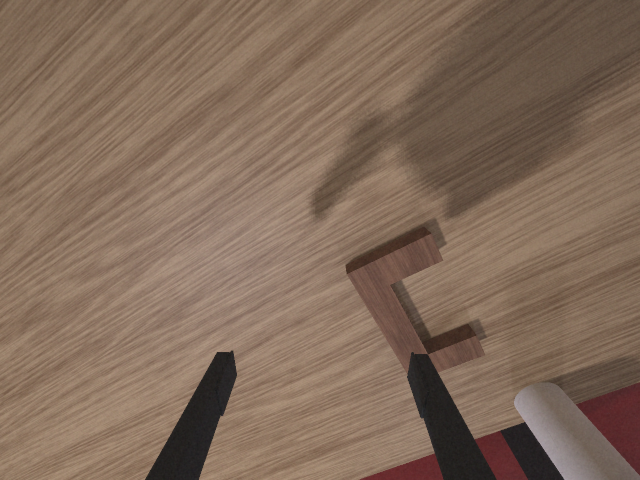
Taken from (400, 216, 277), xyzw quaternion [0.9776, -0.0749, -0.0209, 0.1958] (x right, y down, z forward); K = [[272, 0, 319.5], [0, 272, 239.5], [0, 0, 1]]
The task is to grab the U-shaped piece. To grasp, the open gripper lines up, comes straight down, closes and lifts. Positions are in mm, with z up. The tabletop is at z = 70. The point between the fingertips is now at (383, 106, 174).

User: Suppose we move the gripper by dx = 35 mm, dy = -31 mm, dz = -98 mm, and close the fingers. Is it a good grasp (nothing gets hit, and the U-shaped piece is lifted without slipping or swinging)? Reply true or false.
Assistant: true
